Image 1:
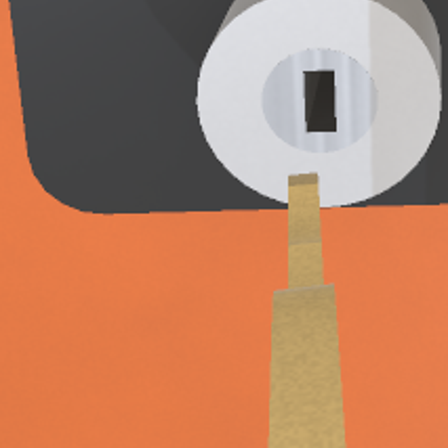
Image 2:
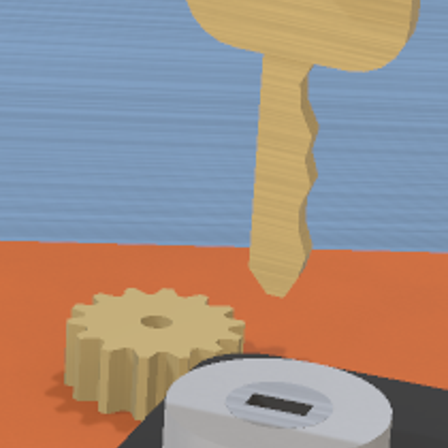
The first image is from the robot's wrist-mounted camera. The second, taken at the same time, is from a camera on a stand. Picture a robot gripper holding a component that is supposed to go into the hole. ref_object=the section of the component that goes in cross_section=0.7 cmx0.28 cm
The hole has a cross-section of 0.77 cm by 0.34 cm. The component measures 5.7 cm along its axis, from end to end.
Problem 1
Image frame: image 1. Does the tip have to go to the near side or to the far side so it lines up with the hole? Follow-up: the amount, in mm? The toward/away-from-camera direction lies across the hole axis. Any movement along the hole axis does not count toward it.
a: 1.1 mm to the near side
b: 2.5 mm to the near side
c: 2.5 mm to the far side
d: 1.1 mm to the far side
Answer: a
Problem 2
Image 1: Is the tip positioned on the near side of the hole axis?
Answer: no
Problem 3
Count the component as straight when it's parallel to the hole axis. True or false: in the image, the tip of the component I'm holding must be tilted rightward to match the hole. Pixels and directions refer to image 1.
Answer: True
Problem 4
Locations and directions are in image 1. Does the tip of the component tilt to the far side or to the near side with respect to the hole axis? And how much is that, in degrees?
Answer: far side, 4.2°
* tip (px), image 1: (303, 183)
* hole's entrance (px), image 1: (320, 101)
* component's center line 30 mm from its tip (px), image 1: (309, 404)
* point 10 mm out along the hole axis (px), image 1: (309, 148)
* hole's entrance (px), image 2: (279, 404)
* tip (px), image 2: (279, 290)
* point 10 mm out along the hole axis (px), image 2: (285, 328)
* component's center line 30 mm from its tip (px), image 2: (296, 60)
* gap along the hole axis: 14.7 mm
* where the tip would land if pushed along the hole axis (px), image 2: (270, 403)
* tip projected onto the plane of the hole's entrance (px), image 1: (320, 110)
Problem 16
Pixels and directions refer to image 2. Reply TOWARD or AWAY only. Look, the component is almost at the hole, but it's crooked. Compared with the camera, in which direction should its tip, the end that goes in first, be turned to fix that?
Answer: TOWARD
